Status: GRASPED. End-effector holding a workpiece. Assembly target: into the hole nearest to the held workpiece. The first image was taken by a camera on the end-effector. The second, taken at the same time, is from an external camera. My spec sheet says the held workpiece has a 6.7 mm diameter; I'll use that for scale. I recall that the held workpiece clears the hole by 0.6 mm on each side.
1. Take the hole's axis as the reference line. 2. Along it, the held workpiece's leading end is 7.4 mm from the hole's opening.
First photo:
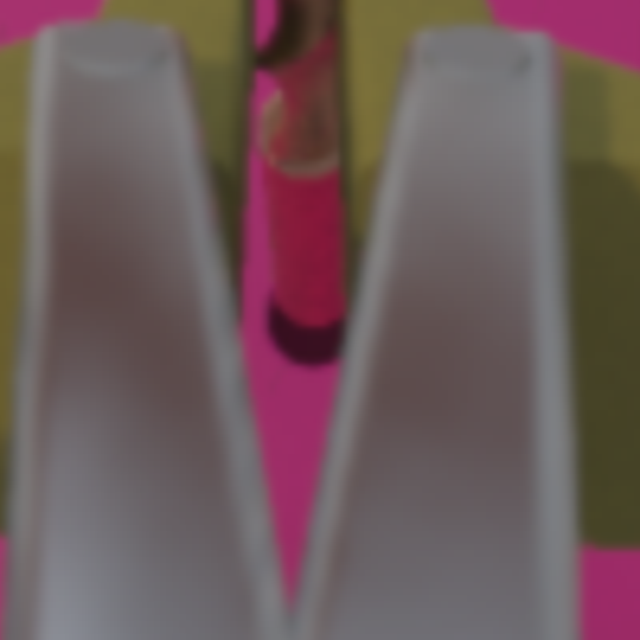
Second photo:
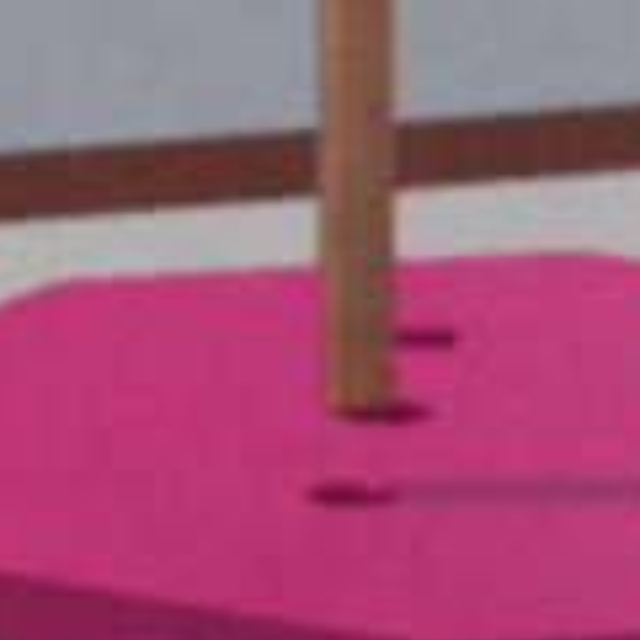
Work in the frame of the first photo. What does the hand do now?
Tilt the workpiece's rear end 4° toward the bottom of the picture, pivoting on its leading end. Move the workpiece 1.1 mm toward the bottom of the picture. Then slide it straight in.
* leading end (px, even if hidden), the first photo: (314, 287)
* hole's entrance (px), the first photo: (312, 318)
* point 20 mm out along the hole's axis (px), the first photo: (315, 268)
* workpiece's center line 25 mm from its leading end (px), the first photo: (309, 189)
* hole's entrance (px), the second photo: (352, 493)
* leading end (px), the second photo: (355, 408)
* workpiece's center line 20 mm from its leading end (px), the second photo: (355, 179)
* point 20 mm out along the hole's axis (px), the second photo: (359, 270)
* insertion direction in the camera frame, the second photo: [0.01, 0.92, 0.38]
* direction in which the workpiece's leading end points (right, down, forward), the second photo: [0.03, 0.95, 0.31]
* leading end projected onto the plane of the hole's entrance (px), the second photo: (353, 490)
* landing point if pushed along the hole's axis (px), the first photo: (313, 305)
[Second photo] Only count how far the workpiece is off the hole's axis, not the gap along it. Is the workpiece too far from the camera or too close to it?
Too far from the camera, by 1.1 mm.
